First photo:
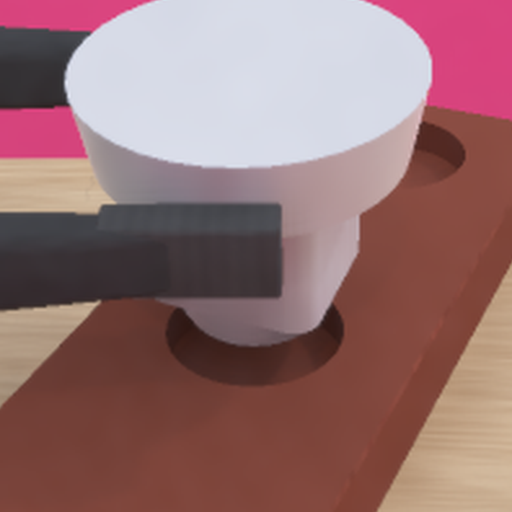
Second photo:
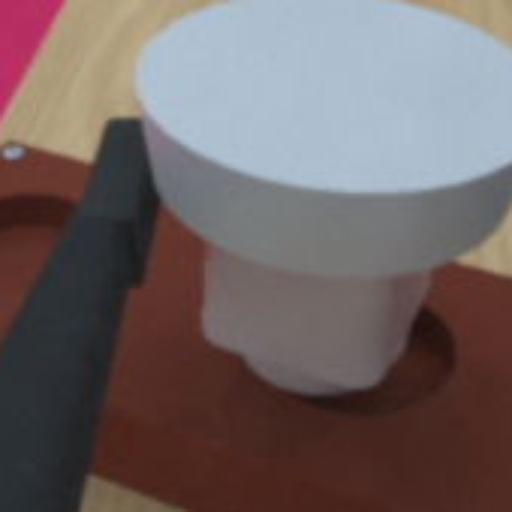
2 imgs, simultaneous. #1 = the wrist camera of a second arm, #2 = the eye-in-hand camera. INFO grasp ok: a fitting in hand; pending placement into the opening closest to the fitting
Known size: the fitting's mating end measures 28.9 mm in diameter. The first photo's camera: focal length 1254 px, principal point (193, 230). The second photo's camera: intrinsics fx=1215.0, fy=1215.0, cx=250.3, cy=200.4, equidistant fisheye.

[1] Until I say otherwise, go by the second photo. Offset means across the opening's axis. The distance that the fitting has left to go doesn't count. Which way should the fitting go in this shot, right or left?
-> It should go right.

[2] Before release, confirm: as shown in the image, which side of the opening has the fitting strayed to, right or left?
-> Left

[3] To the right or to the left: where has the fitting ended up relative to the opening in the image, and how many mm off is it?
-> To the left, 7.3 mm

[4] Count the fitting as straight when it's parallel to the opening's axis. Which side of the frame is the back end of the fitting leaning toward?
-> Right
